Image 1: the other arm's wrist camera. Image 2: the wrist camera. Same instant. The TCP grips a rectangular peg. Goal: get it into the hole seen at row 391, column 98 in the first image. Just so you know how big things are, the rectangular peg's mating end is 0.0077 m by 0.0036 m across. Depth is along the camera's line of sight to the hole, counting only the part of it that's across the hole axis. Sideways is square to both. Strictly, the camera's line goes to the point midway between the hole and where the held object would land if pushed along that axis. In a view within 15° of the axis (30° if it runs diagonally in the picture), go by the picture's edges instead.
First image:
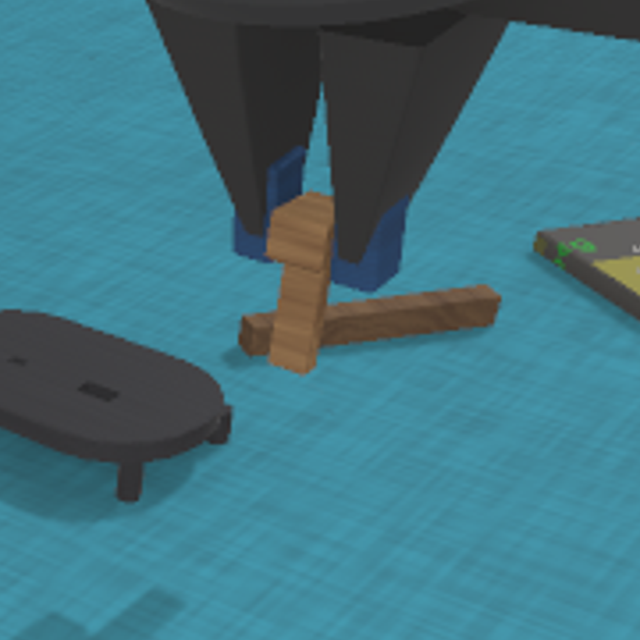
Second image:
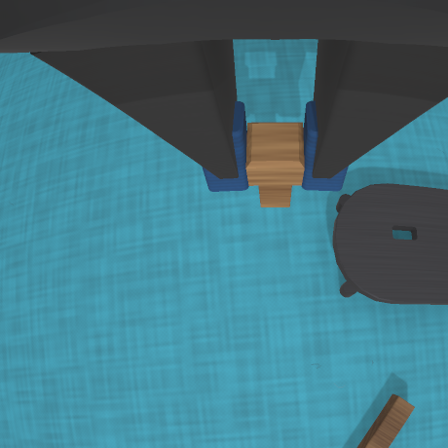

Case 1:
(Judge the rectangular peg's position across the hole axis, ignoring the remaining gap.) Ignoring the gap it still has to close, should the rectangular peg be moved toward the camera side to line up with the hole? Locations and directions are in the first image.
No

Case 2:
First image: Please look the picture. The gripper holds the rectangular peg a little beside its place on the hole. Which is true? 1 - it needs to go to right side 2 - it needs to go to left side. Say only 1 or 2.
2

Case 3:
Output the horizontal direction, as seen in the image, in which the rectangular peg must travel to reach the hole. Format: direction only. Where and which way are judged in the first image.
left

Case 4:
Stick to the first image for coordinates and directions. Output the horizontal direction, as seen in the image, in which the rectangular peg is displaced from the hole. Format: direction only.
right
